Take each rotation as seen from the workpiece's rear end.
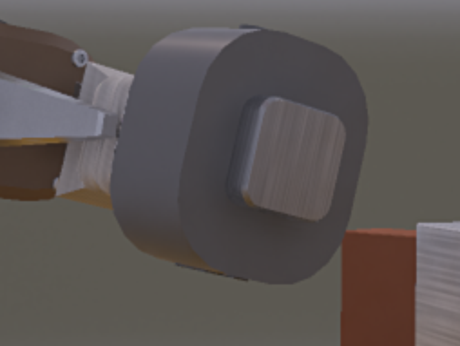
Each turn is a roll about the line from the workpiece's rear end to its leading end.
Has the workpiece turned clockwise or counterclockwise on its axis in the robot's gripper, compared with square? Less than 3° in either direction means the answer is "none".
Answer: Counterclockwise
